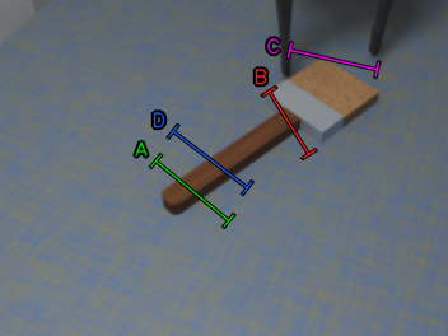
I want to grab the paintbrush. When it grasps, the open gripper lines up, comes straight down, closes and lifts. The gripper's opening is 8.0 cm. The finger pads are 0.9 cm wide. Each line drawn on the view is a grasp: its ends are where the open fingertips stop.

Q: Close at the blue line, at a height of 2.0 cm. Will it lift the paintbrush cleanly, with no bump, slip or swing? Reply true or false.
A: false
